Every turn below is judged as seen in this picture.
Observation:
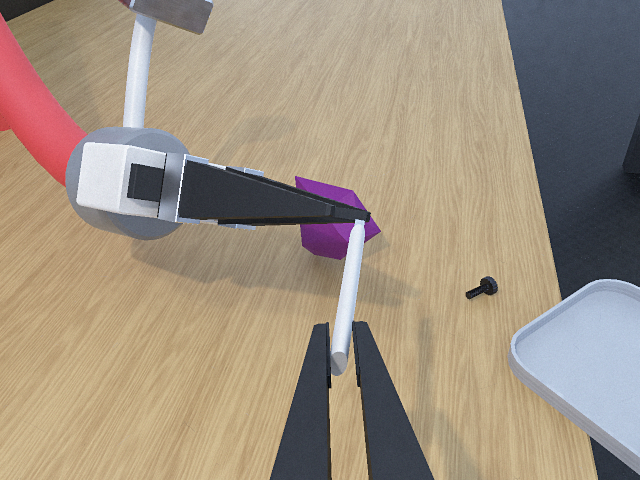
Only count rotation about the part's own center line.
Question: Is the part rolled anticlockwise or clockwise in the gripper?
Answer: clockwise
